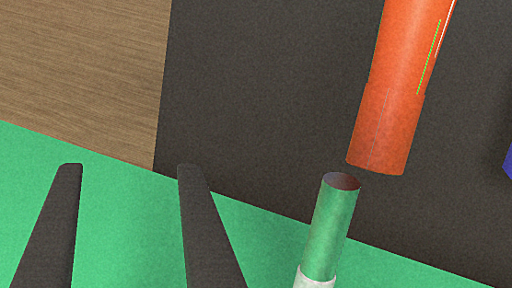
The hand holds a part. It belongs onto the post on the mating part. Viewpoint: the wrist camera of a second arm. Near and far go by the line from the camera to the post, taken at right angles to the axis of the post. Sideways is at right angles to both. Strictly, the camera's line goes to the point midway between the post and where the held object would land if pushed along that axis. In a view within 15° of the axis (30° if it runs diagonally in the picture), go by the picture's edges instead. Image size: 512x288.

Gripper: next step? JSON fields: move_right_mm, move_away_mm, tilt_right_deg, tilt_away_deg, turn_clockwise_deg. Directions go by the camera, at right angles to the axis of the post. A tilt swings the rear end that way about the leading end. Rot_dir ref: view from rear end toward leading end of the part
{"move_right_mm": -6.4, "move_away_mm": -5.7, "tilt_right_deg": 1, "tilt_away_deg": -18, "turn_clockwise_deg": 0}
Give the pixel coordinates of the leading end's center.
(373, 167)
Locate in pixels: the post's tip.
(341, 181)
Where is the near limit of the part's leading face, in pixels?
(372, 171)
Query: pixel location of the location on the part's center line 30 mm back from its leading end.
(406, 47)
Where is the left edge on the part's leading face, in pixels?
(345, 160)
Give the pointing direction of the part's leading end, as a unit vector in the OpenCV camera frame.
[-0.19, 0.96, 0.23]
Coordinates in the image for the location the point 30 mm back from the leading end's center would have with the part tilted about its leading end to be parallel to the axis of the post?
(407, 52)
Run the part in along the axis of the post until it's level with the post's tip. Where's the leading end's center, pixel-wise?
(370, 178)
